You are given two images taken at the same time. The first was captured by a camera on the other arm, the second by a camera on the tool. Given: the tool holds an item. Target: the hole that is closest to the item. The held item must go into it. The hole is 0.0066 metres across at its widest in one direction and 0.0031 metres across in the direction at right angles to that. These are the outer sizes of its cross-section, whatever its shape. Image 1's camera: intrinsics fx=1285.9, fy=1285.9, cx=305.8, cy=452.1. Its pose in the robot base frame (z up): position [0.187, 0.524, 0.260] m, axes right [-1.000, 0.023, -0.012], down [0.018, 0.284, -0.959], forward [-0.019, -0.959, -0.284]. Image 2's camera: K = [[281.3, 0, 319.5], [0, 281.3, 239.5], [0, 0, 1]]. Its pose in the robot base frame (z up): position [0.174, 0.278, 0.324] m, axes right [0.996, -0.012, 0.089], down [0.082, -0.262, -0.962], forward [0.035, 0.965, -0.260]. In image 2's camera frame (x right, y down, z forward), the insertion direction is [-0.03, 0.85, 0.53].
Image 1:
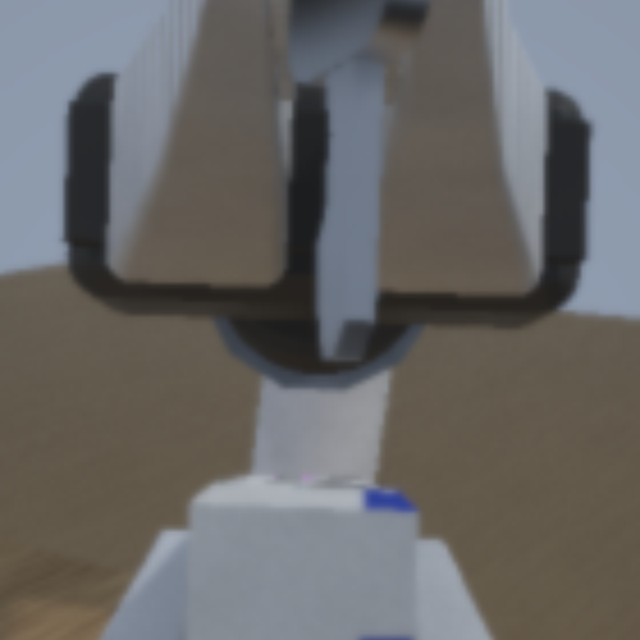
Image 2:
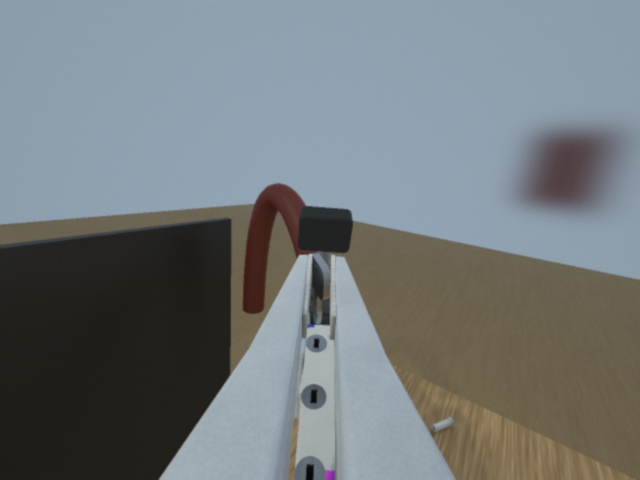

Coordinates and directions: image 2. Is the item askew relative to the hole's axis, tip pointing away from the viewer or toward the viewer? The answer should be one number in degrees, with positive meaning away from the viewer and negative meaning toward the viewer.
0

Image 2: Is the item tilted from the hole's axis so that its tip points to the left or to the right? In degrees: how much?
0 deg

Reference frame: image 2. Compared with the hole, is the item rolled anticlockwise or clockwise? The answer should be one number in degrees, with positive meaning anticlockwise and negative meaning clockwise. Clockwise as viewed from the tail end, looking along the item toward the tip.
25

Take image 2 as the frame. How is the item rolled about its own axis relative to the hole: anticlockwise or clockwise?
anticlockwise

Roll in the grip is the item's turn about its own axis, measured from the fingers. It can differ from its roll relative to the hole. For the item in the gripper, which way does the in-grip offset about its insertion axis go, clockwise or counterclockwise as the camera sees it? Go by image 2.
counterclockwise

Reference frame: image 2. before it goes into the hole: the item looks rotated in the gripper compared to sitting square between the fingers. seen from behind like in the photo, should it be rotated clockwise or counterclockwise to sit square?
clockwise

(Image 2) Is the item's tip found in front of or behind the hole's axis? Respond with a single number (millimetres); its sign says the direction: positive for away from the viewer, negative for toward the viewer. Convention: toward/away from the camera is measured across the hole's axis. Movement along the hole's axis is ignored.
5

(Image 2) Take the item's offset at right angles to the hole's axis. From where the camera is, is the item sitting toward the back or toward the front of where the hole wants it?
back
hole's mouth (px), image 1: [335, 486]
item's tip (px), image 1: [342, 359]
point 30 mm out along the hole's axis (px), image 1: [347, 143]
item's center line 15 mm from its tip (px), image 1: [348, 180]
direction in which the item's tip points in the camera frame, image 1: [-0.04, 1.00, -0.01]
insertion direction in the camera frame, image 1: [-0.04, 1.00, -0.01]
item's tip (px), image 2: [317, 323]
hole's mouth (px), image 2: [316, 343]
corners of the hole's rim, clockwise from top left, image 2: [314, 338], [319, 338], [319, 348], [313, 348]
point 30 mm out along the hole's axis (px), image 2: [318, 305]
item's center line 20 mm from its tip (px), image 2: [318, 296]
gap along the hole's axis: 11 mm
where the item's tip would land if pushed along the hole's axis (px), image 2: [316, 335]
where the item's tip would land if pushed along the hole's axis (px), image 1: [337, 487]

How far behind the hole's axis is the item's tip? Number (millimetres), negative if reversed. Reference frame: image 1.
-5

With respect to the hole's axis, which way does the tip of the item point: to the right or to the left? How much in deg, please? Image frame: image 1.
0 deg
